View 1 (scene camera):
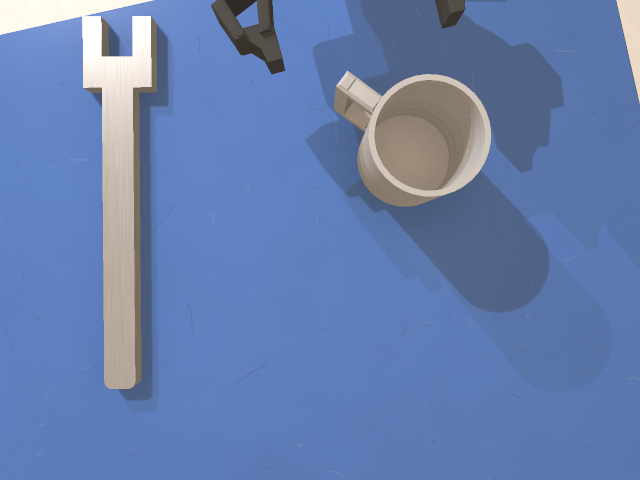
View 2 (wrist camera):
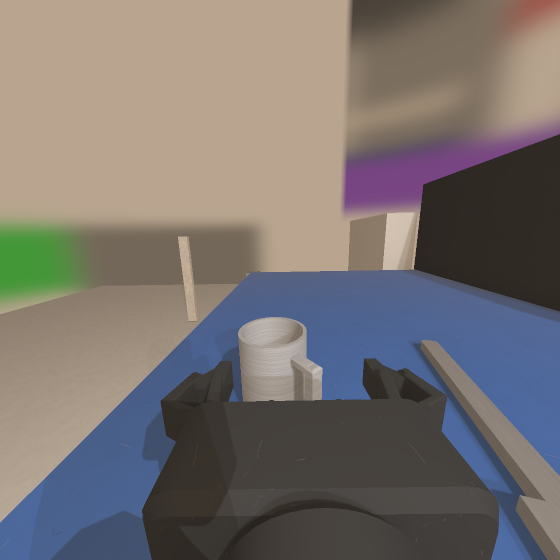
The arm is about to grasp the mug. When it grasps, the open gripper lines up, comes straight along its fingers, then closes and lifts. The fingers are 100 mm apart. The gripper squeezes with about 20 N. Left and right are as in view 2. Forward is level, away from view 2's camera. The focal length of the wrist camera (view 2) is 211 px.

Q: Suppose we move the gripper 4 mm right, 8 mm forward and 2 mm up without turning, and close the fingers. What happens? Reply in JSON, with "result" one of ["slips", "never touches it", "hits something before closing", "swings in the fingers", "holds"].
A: {"result": "never touches it"}

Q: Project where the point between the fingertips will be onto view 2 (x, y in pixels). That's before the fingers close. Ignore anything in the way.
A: (302, 364)

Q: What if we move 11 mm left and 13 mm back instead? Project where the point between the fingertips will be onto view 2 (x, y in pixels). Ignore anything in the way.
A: (282, 384)

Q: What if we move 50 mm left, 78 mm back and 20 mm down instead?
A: (195, 532)

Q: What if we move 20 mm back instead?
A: (300, 392)

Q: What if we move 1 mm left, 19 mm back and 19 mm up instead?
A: (297, 365)

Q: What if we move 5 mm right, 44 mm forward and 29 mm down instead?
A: (298, 369)

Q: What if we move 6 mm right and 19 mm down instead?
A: (306, 394)

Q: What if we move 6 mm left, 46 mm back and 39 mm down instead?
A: (294, 480)

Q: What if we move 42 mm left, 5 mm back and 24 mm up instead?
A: (239, 349)
